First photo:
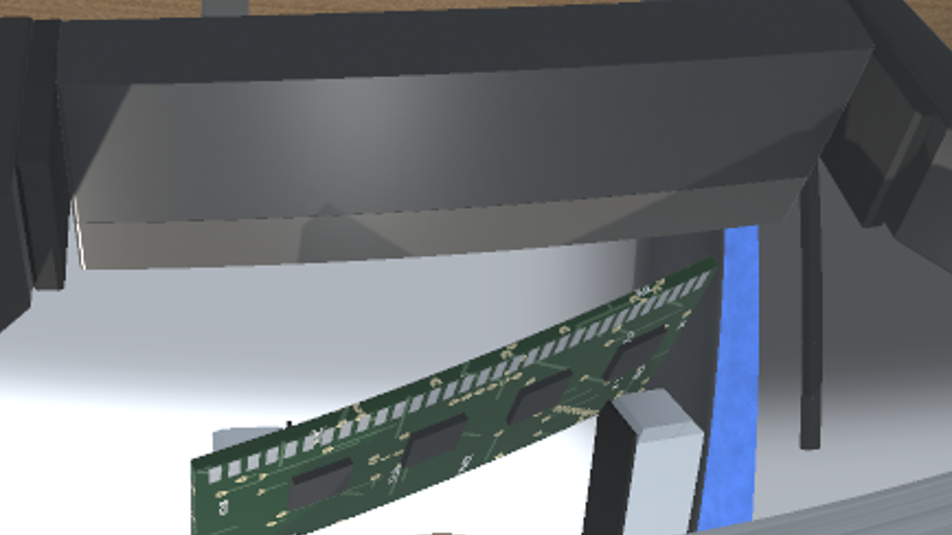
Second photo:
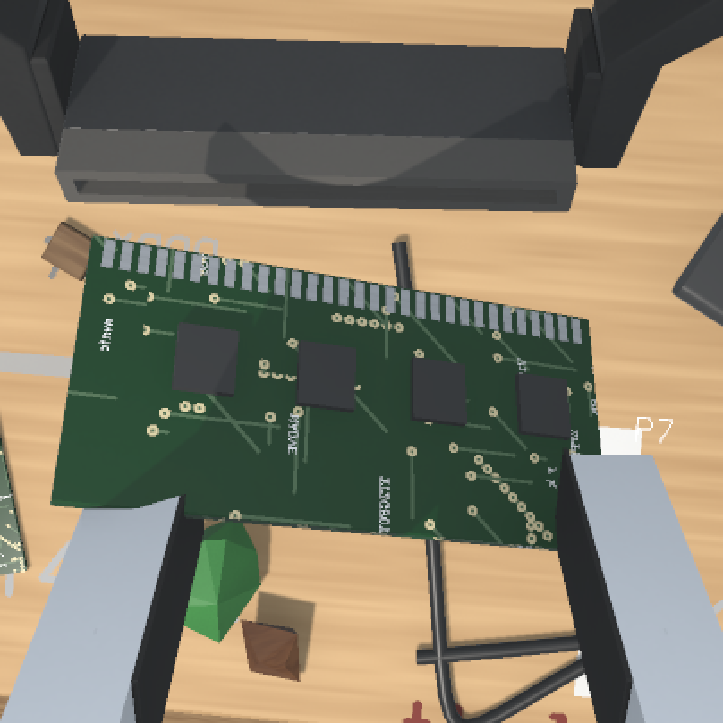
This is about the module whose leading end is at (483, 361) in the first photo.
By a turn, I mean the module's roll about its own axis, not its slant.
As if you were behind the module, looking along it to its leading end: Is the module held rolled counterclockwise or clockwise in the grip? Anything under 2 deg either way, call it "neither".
clockwise
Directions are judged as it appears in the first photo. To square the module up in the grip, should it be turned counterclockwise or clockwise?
clockwise
